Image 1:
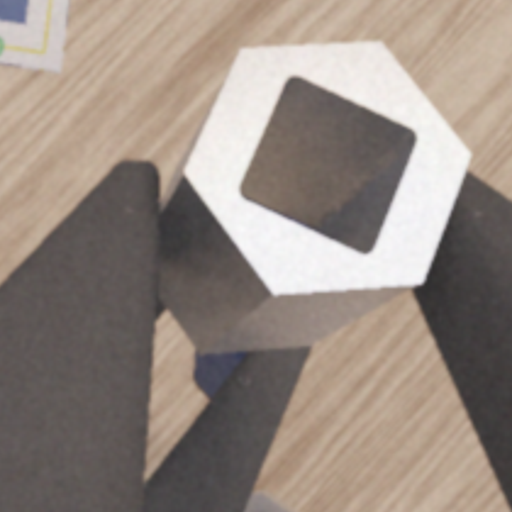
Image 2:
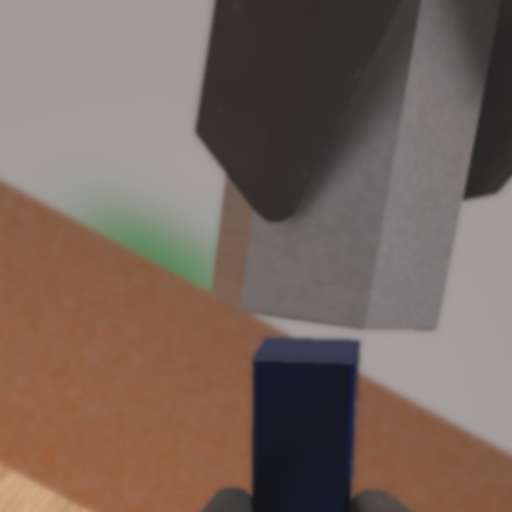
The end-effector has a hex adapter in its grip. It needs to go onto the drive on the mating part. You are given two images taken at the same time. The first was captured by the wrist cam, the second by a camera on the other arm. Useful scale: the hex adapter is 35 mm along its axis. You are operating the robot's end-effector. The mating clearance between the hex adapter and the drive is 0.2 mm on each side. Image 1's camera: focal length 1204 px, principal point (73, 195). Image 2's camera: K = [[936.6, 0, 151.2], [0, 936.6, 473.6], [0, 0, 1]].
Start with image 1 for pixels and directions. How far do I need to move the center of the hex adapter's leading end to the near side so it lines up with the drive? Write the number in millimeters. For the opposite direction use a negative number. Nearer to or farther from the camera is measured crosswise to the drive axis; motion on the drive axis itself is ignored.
-10.5
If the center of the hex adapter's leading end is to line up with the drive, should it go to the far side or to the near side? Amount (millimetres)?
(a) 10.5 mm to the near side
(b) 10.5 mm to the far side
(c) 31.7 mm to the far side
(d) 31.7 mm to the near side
b
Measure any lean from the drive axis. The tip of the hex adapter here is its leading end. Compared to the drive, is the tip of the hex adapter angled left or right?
Left.
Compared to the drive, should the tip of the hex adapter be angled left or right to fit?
Right.
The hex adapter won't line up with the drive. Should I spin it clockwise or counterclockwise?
Spin it 24° clockwise.
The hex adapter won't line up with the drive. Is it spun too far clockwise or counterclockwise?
It's spun 24° too far counterclockwise.
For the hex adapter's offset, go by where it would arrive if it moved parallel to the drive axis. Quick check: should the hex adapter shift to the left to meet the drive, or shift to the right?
It should shift to the right.
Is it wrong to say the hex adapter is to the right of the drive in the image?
Yes
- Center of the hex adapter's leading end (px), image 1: (242, 254)
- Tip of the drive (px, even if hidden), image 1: (295, 196)
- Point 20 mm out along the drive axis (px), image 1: (311, 144)
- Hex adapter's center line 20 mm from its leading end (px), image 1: (286, 208)
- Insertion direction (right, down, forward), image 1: [0.09, 0.28, 0.96]
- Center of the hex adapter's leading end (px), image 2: (319, 314)
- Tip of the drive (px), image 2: (308, 349)
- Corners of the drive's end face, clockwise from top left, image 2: (264, 336), (361, 339), (356, 364), (251, 360)
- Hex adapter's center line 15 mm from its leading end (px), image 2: (341, 175)
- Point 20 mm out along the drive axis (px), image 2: (312, 185)
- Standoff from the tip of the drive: 6.9 mm
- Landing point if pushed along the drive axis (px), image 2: (317, 373)
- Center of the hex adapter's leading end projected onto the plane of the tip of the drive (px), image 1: (240, 267)
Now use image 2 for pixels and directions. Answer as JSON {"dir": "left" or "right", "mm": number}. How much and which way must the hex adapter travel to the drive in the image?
{"dir": "left", "mm": 1.2}
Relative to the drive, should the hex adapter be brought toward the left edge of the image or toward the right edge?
It should be brought toward the left edge.
